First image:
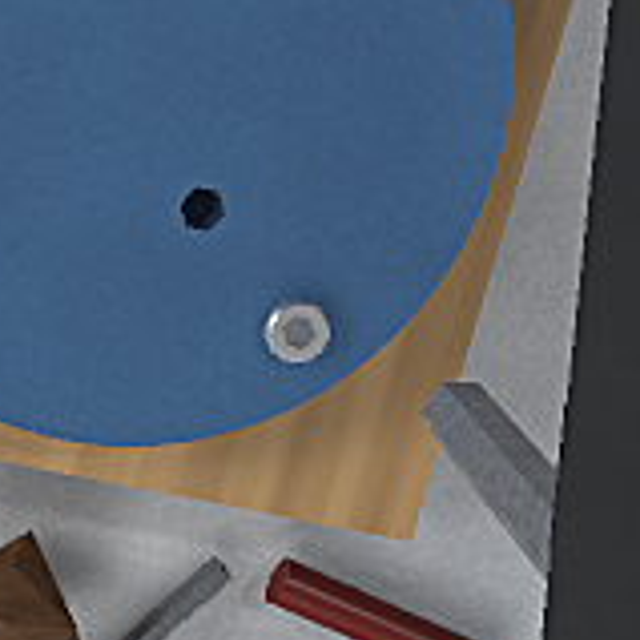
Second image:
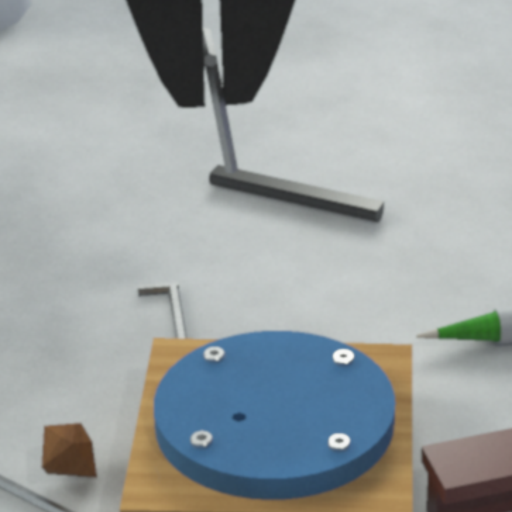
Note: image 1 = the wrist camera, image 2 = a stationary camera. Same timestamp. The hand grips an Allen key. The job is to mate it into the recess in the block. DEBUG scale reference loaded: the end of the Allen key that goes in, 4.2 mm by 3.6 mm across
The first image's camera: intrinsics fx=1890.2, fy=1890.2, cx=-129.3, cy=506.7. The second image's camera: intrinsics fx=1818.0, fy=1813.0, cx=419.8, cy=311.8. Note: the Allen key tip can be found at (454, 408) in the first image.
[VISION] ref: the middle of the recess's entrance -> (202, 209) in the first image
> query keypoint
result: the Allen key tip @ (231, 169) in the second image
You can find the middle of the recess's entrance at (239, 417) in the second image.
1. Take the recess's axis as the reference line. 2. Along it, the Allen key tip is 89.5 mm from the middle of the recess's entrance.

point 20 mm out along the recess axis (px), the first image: (238, 237)
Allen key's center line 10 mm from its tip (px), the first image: (510, 475)
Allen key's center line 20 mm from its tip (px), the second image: (220, 110)
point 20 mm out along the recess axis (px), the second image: (237, 365)
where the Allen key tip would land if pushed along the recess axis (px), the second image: (239, 416)
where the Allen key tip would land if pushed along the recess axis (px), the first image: (201, 209)

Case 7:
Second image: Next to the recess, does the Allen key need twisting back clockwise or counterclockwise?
clockwise

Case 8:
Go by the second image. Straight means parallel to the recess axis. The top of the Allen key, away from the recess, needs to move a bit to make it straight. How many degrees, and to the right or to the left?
8° to the right

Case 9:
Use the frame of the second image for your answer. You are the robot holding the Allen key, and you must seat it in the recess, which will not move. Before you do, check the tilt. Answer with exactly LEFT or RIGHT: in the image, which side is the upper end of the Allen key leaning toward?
LEFT

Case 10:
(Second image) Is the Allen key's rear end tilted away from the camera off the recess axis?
no

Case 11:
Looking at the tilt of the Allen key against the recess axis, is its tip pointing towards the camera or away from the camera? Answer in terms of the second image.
away

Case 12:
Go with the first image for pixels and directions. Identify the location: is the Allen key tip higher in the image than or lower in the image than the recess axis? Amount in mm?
0.0 mm
